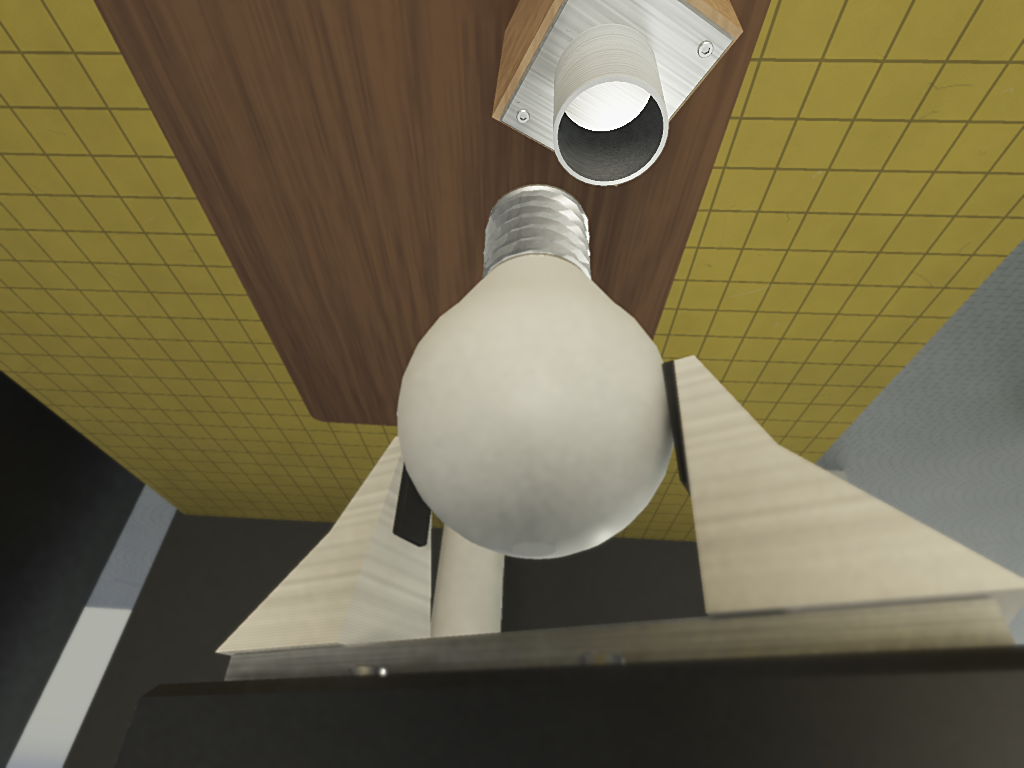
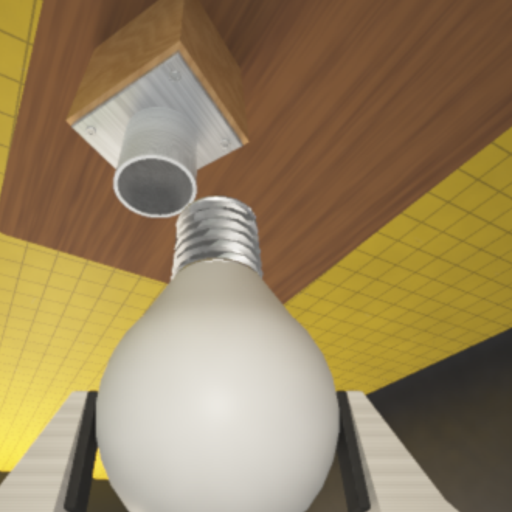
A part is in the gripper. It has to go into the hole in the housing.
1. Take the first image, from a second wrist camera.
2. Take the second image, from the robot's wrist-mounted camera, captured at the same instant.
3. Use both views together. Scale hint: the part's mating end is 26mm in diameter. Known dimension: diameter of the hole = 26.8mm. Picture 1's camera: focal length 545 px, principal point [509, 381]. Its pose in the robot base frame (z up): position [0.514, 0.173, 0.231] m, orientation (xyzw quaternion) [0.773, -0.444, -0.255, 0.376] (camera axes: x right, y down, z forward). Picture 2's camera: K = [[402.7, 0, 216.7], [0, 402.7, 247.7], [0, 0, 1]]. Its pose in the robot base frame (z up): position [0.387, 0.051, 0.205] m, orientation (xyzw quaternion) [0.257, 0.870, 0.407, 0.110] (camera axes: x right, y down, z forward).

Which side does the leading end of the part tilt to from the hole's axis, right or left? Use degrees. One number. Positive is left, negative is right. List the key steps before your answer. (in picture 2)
Leading end at [217, 223]
50 mm back along its center line: [217, 373]
If it were straight, that would be at [220, 375]
The difference has a component of 4.0 px left
At about 4.18 px/mm, that's 4.0 / 4.18 = 1.0 mm
Its back end leans asin(1.0 / 50) = 1° that way, so its leading end points right
Answer: -1
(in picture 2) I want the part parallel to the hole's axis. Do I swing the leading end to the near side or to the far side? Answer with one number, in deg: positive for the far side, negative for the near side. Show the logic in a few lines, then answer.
If it were straight, the part would be seen about 46° from end-on
It's seen about 45° from end-on
Its back end leans 46 - 45 = 1° to the near side, so its leading end points to the far side
Answer: -1
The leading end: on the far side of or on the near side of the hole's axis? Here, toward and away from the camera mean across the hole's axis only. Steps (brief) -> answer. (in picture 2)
Picture 2: leading end at [217, 223], hole at [155, 188]
Picture 1: leading end at [537, 225], hole at [609, 135]
Let g be the gap along the axis, d the offset away from picture 2's camera, and s the offset to the right in picture 2
s ≈ 21.3 mm
In picture 2 it looks 8.2 mm out along the axis: 0.67 g + 0.74 d - 0.08 s = 8.2
In picture 1 it looks 17.8 mm out along the axis: 0.5 g - 0.85 d + 0.16 s = 17.8
Solving: g = 20.3 mm, d = -5.0 mm
Answer: Near side
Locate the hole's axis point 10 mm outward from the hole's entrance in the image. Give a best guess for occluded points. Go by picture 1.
[611, 157]
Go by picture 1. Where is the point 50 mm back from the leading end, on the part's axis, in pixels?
[535, 385]
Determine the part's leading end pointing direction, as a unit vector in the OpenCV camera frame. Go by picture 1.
[0.04, -0.81, 0.58]
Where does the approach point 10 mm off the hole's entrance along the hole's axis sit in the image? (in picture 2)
[153, 208]
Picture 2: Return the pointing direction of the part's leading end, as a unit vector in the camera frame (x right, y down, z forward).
[0.00, -0.75, 0.66]
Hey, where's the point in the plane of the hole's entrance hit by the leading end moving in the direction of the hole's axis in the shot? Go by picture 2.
[216, 181]
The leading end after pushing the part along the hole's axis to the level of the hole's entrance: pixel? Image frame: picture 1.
[539, 178]
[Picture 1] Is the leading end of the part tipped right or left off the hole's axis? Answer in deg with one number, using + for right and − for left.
-1
